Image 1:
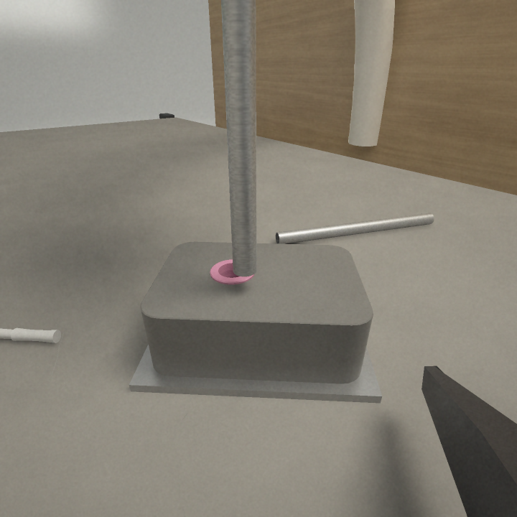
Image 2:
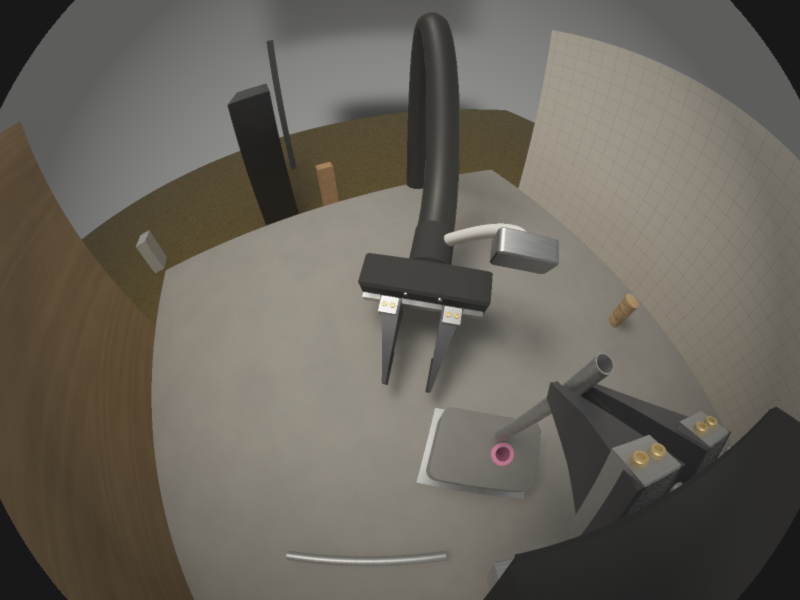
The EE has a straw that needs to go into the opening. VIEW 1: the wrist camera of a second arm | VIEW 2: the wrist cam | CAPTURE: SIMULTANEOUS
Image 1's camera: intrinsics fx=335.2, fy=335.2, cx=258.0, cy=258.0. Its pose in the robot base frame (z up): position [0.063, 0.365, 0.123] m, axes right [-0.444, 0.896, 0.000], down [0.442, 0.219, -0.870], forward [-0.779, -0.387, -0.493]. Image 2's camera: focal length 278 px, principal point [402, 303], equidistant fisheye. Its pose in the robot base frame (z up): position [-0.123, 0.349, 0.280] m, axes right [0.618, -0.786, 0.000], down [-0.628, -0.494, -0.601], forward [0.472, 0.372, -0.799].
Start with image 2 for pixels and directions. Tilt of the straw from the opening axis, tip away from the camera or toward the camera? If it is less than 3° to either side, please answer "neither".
neither
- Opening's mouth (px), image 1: [232, 270]
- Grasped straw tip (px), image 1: [244, 270]
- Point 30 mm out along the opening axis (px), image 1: [229, 211]
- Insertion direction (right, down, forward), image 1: [0.00, 0.87, 0.49]
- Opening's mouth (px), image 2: [502, 454]
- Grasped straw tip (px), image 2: [500, 435]
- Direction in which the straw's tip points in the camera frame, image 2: [0.00, 0.60, 0.80]
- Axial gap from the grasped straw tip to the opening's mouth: 8.8 mm
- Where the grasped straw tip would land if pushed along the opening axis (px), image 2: [497, 437]
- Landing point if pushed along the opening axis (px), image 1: [245, 287]
